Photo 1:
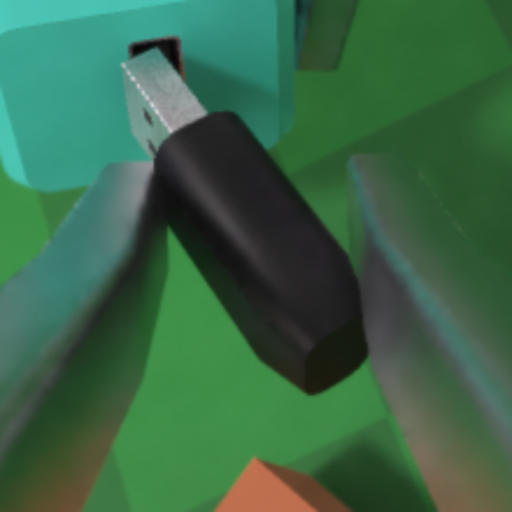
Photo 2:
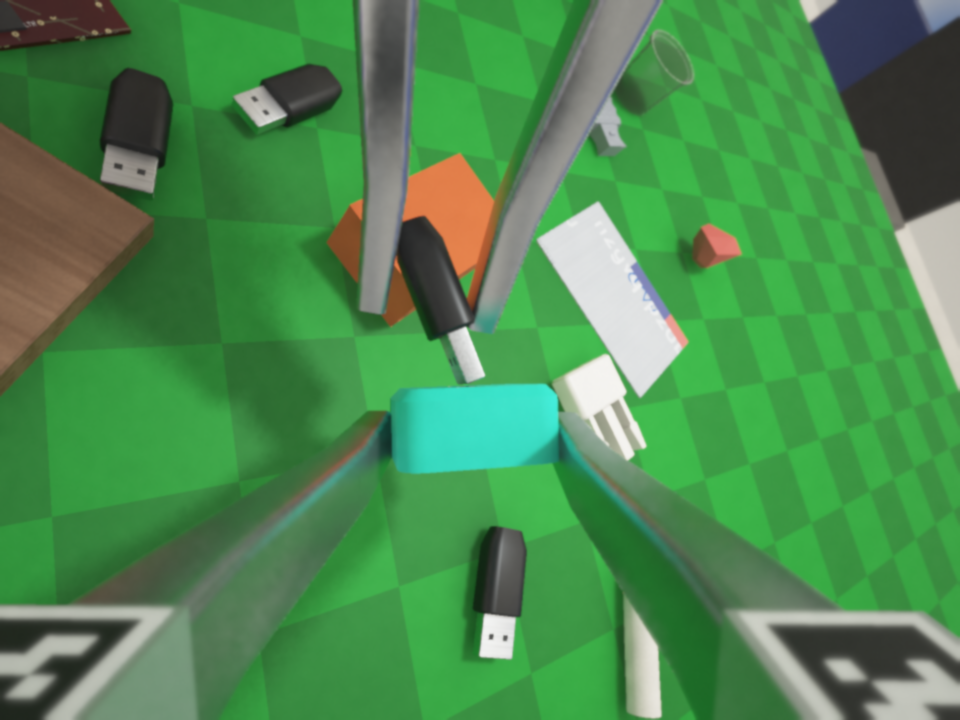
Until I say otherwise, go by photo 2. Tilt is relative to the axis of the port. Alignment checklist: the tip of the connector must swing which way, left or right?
left
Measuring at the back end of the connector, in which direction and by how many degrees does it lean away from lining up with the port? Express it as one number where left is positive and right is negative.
+20°
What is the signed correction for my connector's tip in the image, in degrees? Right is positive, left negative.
-20°
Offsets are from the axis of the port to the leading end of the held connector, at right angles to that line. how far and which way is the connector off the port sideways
1.8 mm right
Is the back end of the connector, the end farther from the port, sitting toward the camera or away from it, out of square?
Toward the camera
